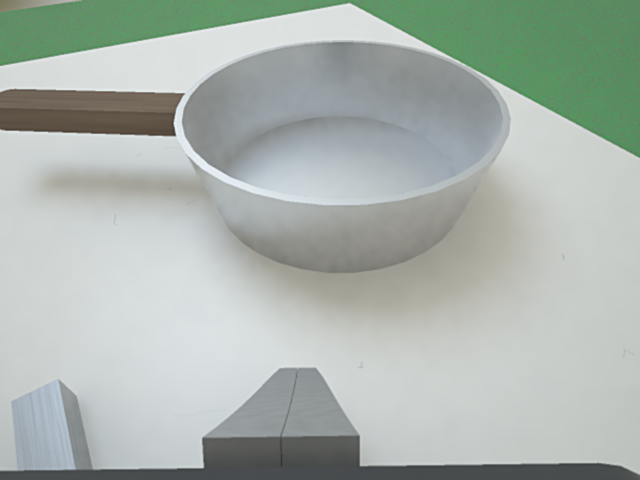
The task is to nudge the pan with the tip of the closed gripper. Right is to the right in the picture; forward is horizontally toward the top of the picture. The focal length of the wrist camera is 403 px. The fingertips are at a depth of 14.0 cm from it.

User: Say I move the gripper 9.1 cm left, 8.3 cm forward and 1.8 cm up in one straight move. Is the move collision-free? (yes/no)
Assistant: yes

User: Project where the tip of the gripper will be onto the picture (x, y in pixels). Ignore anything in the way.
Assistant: (106, 199)

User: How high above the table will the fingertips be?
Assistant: 2.9 cm

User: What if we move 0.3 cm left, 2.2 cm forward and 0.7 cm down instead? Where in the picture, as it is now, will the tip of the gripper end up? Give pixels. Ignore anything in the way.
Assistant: (294, 342)

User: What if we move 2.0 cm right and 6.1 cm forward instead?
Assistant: (347, 255)

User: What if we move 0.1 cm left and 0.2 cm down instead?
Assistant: (297, 390)

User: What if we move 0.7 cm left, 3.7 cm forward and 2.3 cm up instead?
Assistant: (280, 265)

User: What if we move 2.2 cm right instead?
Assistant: (363, 387)

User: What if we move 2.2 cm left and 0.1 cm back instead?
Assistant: (235, 390)
